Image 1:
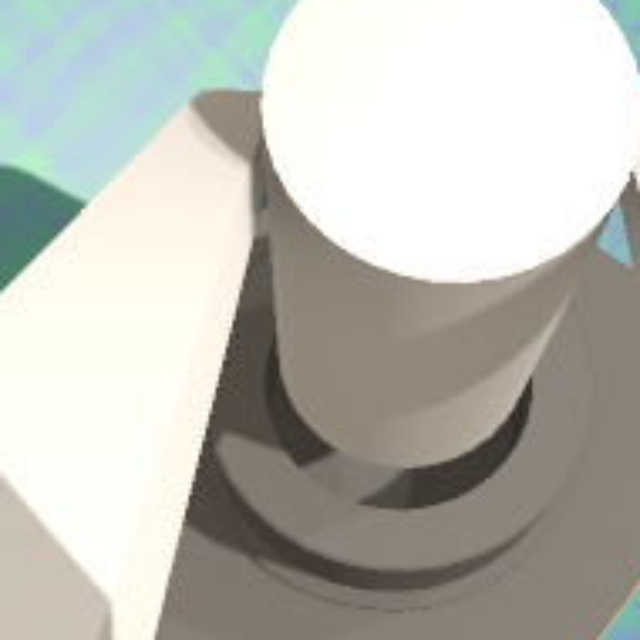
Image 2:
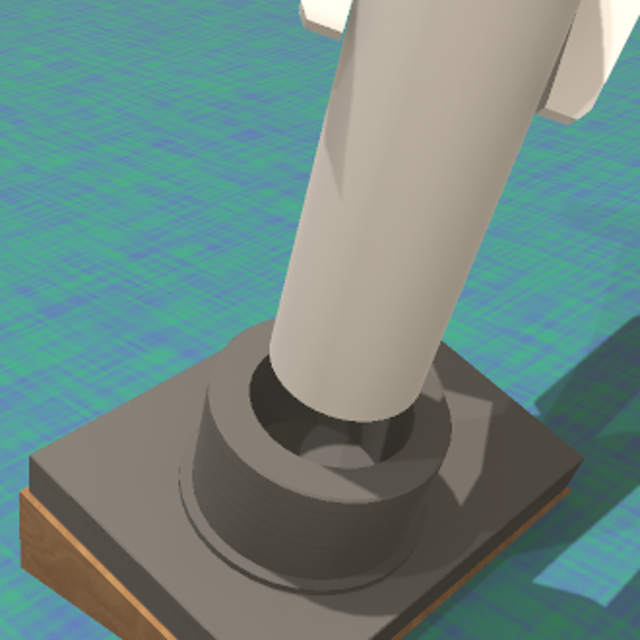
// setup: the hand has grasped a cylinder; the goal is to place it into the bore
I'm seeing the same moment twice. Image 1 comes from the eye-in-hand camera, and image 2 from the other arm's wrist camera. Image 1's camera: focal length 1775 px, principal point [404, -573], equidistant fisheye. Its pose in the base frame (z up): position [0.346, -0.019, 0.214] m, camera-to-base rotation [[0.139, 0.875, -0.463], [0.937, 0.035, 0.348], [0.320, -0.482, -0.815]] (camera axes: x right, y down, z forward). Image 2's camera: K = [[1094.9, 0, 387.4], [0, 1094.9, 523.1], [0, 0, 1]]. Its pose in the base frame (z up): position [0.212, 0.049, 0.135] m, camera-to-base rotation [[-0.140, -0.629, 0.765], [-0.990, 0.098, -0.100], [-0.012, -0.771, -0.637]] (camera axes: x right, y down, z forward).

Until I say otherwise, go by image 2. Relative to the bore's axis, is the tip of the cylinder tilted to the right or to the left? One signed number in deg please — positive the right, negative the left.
0
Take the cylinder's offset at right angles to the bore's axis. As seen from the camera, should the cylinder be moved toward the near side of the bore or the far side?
far
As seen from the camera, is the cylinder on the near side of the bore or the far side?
near
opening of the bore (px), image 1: [398, 383]
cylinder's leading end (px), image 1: [403, 349]
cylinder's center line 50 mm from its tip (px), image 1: [437, 182]
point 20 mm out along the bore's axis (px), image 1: [408, 335]
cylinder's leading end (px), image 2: [347, 361]
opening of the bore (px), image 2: [333, 401]
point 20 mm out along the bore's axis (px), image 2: [364, 307]
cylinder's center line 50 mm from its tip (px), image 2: [447, 52]
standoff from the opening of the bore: 10 mm
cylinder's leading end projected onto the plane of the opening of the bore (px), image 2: [332, 406]
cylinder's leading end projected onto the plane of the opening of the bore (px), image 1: [399, 372]
